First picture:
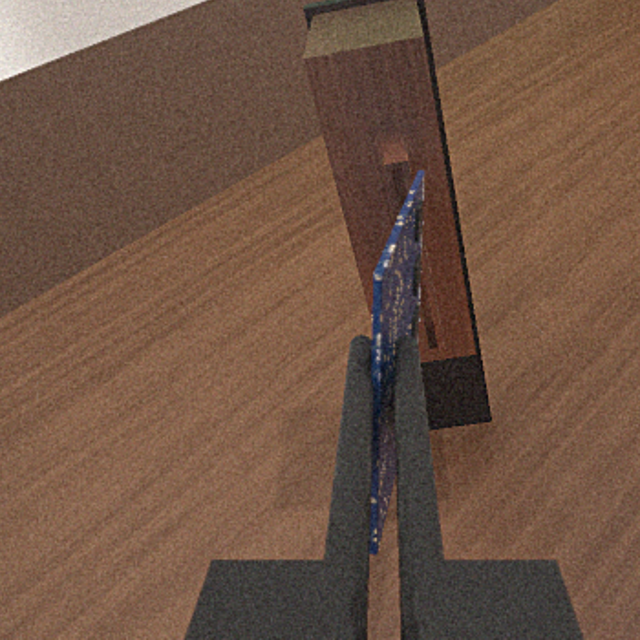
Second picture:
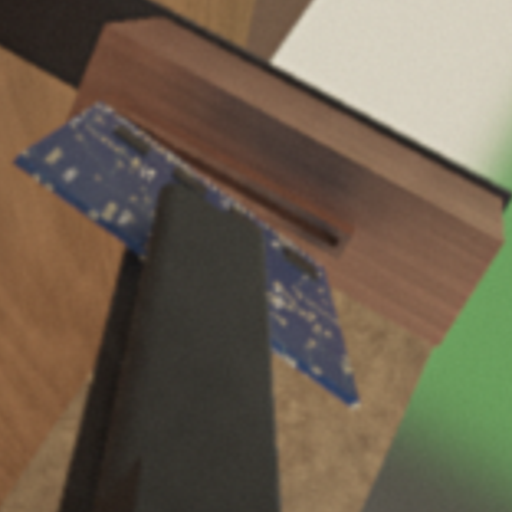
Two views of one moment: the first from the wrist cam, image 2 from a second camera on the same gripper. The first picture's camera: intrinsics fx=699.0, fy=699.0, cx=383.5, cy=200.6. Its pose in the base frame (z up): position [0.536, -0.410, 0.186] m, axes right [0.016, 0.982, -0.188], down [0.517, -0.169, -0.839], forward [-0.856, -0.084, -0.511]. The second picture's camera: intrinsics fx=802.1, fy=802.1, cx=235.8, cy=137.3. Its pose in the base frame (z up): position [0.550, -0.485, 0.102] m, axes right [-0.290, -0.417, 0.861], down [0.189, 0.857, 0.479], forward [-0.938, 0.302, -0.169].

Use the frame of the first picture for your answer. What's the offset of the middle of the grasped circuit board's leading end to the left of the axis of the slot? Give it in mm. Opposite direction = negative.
0.1
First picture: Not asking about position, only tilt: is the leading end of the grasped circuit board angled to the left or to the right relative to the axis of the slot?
right
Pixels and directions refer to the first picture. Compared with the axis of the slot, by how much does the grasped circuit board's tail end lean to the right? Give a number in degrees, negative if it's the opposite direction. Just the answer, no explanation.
-10
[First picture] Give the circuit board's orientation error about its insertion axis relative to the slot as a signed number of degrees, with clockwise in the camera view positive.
11°
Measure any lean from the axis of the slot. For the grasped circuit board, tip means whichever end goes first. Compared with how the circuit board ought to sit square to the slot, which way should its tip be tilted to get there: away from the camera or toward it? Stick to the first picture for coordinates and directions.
Toward it
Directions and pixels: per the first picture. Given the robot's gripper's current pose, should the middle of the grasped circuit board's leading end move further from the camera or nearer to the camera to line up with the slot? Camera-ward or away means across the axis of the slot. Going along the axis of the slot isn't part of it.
further
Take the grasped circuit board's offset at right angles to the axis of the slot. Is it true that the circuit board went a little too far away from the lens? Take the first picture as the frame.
No
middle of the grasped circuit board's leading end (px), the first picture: [417, 280]
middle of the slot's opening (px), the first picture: [416, 266]
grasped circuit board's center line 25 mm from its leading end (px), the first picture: [404, 327]
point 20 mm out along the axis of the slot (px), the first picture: [421, 313]
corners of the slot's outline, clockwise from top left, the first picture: [391, 169], [401, 168], [438, 347], [429, 349]
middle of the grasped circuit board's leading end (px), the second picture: [211, 187]
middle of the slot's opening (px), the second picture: [217, 175]
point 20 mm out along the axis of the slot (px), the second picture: [187, 198]
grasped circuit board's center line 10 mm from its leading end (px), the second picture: [209, 198]
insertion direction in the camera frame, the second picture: [0.29, -0.19, 0.94]
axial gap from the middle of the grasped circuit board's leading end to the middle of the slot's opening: 8.1 mm
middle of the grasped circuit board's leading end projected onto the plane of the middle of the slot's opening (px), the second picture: [222, 178]
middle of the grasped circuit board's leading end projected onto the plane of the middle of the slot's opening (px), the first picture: [416, 262]
